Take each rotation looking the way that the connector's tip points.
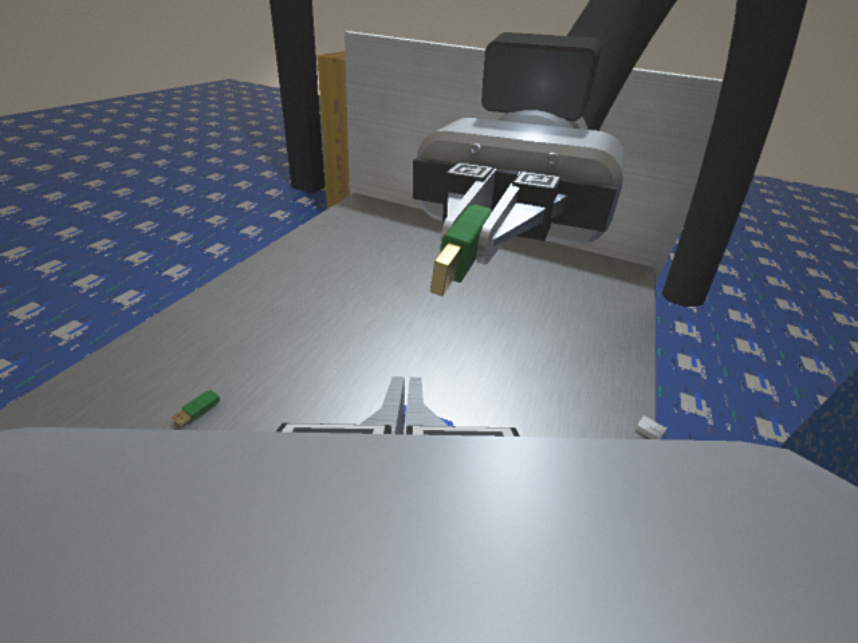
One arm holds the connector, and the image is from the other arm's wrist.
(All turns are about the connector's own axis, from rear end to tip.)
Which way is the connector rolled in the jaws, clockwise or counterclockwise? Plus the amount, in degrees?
Counterclockwise, 7 degrees
